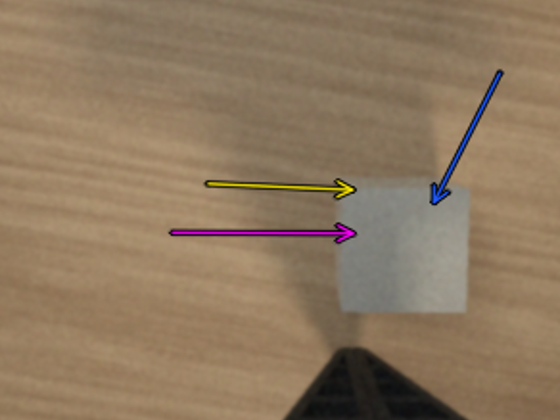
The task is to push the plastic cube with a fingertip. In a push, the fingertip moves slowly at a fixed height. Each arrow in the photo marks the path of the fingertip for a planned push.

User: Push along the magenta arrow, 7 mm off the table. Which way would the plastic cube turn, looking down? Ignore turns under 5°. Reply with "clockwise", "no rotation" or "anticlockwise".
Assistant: no rotation
